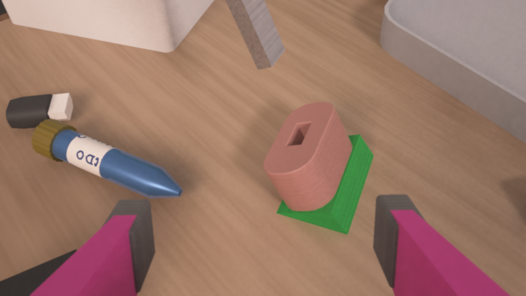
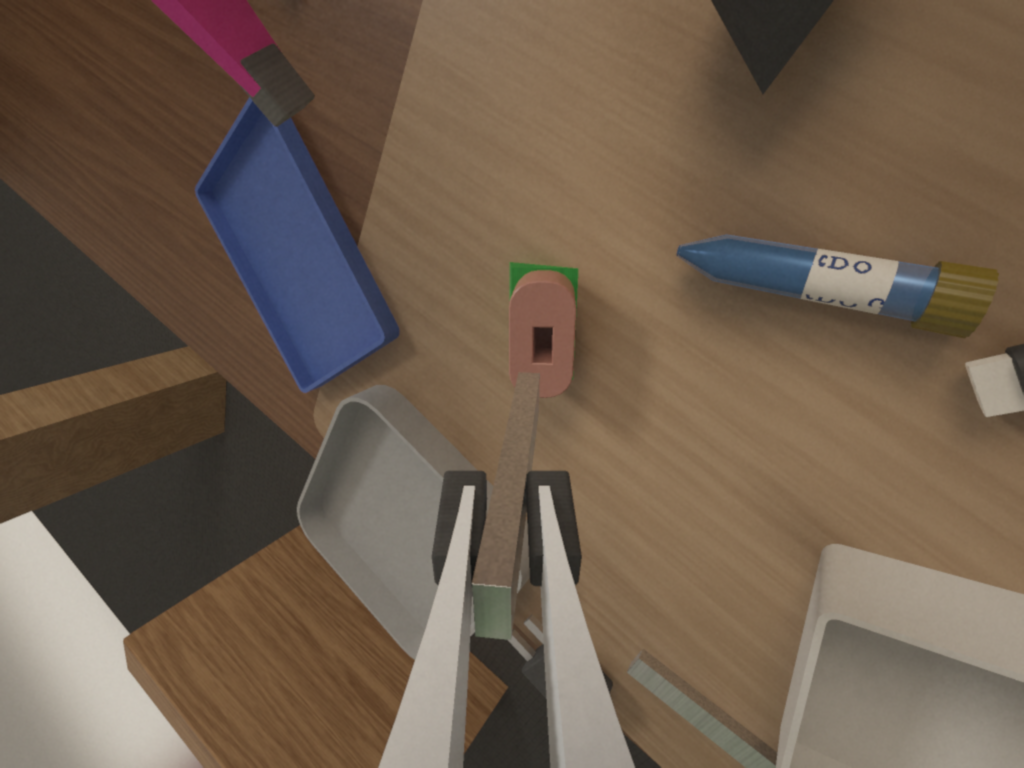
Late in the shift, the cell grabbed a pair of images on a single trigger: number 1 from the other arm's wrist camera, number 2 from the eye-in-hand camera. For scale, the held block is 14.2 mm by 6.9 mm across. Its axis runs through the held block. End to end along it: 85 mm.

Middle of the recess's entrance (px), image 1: (298, 133)
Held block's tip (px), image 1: (271, 59)
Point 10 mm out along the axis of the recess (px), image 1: (289, 116)
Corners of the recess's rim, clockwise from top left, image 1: (297, 123), (311, 121), (300, 143), (286, 145)
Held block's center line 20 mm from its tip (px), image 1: (252, 15)
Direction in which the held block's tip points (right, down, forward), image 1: [0.40, 0.78, 0.48]
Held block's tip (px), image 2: (528, 391)
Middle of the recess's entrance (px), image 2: (542, 345)
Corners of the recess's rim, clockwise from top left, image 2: (533, 327), (552, 327), (551, 363), (532, 363)
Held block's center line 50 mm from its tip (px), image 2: (512, 489)
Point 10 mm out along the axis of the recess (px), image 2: (541, 354)
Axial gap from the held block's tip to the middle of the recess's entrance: 37.3 mm
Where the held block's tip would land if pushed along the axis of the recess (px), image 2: (534, 355)
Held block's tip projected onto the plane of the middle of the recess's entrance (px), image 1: (307, 127)

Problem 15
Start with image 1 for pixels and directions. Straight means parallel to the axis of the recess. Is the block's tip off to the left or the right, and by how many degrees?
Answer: The left, 4°

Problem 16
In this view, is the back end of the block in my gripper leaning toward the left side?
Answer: No

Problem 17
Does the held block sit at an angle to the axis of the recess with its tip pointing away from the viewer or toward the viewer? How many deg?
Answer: Toward, 4°

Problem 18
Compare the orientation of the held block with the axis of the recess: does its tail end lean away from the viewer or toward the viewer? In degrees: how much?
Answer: Away, 4°

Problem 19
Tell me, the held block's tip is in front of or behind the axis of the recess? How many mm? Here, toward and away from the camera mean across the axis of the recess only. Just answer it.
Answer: Behind, 1.3 mm

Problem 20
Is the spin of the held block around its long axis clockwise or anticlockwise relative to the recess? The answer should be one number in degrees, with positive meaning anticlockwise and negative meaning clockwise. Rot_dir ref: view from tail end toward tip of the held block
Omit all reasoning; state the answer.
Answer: 0

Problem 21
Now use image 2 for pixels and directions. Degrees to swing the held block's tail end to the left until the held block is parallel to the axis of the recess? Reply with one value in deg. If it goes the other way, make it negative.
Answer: -1
